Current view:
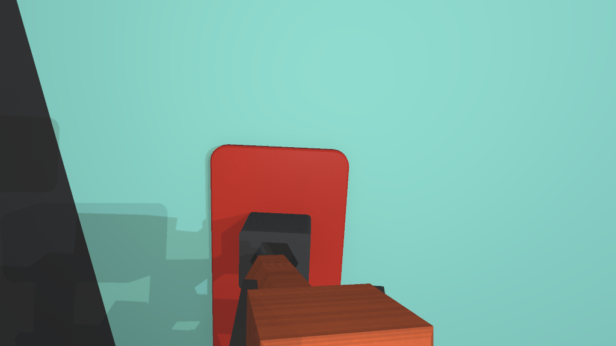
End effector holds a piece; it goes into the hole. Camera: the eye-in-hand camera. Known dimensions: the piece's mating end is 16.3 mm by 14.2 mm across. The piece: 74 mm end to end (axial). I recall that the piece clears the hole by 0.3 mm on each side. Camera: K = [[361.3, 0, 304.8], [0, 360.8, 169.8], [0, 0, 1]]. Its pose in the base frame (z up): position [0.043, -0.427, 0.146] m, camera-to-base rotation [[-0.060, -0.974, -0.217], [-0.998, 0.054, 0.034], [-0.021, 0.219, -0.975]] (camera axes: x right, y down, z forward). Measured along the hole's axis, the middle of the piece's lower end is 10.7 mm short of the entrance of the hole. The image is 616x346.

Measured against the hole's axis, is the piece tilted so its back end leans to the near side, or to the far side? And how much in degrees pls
Near side, 18°
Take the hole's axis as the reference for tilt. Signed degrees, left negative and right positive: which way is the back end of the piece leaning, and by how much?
+11°
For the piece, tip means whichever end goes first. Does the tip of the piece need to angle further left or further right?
Further right
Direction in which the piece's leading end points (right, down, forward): [-0.23, 0.03, 0.97]
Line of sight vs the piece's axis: 16°
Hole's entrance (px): [274, 262]
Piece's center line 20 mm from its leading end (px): [280, 296]
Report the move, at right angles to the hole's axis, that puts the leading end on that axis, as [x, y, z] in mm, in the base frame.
[-0.2, 0.0, 0.0]
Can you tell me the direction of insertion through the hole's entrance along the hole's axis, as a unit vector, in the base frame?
[0.00, 0.00, -1.00]
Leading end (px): [270, 277]
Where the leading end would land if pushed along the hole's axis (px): [274, 261]
